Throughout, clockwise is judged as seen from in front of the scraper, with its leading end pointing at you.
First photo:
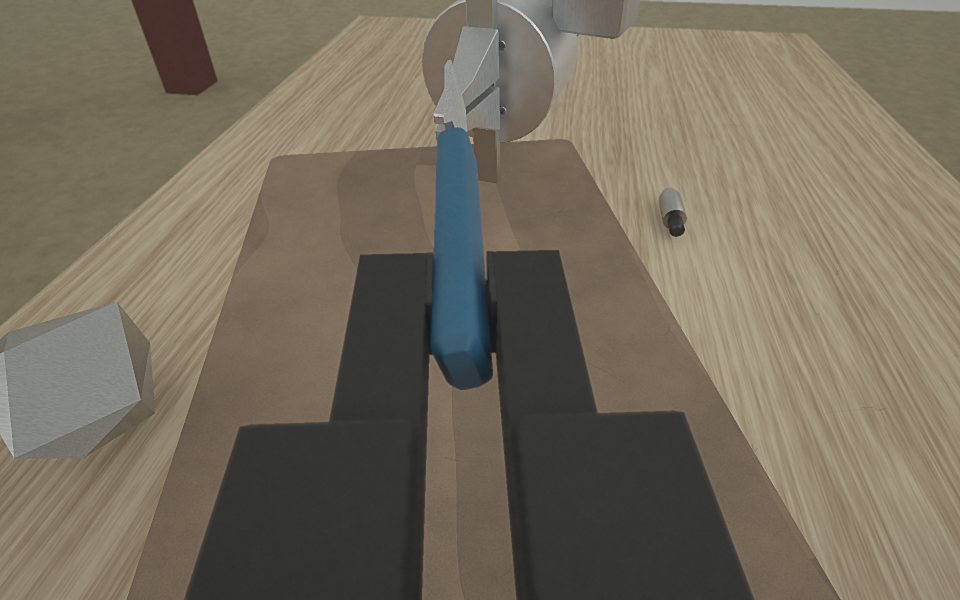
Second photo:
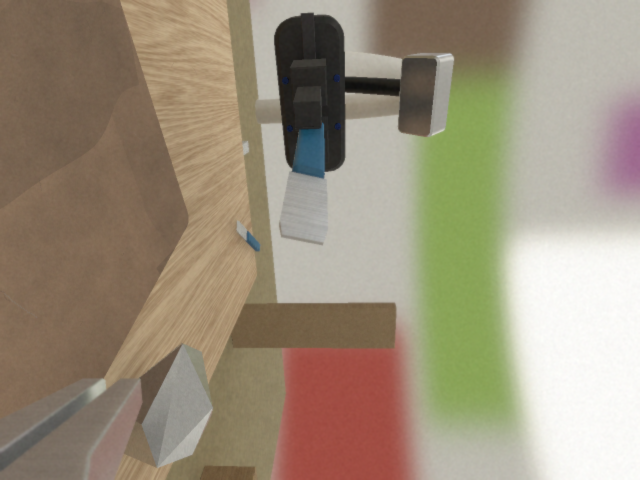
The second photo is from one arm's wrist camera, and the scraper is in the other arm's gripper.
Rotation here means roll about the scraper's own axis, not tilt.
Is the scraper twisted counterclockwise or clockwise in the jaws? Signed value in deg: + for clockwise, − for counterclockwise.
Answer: 16
